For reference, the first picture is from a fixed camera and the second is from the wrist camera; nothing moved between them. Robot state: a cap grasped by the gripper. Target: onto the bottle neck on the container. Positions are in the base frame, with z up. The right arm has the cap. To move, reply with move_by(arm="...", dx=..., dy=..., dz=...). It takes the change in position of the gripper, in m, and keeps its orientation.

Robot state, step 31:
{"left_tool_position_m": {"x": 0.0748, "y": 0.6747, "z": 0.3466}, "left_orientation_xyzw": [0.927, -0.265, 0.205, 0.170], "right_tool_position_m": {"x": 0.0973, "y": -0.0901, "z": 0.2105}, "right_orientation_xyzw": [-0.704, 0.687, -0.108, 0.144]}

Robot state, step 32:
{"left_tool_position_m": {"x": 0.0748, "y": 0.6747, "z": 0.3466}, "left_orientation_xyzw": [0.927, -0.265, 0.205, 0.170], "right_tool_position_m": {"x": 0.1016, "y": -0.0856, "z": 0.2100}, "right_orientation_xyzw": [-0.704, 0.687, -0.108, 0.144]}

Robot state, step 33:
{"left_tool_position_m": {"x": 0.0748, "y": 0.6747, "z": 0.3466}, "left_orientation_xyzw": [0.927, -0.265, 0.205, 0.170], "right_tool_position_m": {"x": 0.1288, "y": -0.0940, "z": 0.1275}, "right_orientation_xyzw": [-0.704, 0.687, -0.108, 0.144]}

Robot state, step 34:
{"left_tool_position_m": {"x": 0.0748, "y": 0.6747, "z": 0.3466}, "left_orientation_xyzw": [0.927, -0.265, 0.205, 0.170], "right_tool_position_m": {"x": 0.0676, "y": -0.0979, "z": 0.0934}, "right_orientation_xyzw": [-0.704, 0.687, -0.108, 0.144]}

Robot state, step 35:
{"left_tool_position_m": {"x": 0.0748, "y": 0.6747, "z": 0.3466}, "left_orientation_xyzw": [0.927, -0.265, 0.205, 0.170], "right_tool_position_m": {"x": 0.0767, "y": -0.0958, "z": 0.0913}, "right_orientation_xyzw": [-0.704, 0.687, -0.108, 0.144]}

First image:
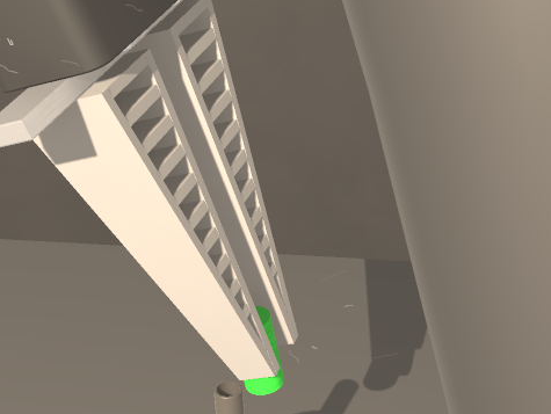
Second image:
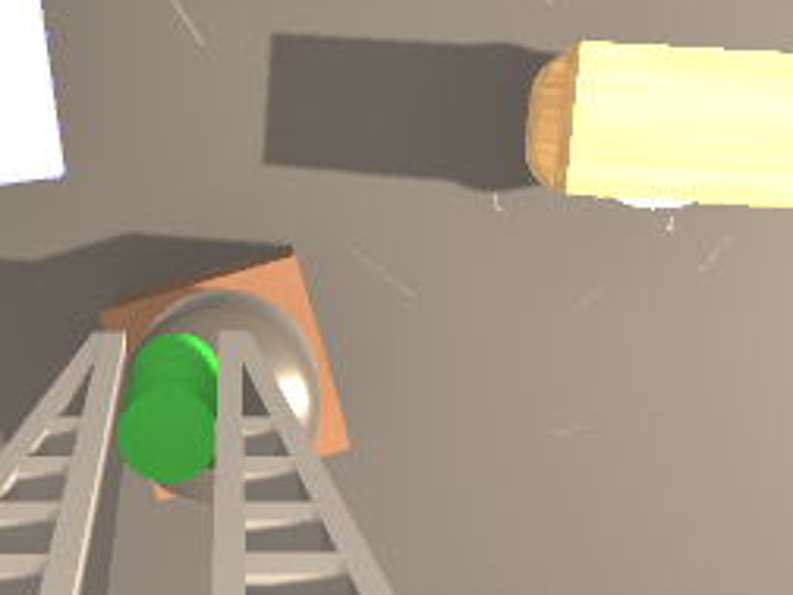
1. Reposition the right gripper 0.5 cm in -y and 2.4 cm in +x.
move_by(arm="right", dx=0.0240, dy=-0.0050, dz=0.0000)
